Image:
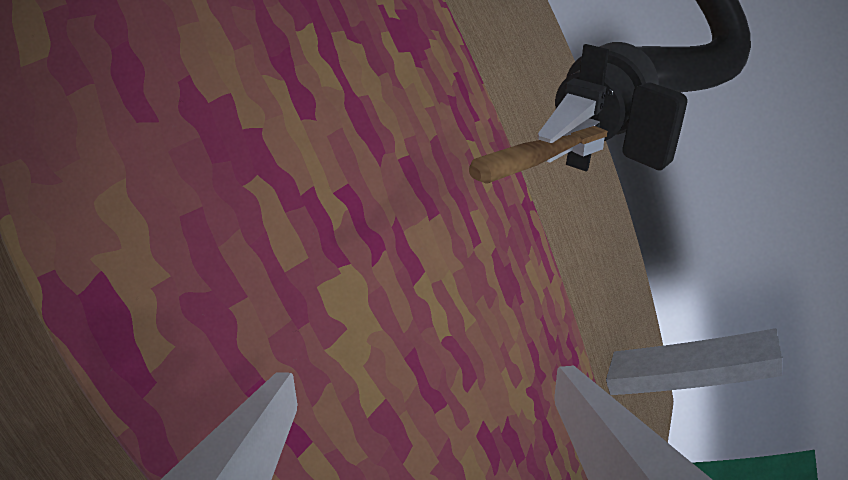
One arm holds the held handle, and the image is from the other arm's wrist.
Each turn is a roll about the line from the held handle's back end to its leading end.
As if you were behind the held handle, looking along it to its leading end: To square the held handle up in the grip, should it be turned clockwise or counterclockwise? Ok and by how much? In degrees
Counterclockwise, 4 deg
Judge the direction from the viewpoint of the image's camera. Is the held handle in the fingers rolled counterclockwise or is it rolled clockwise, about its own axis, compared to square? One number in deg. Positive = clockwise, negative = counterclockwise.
-4
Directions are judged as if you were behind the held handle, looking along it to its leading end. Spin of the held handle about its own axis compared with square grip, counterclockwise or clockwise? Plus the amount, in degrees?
Clockwise, 4 deg
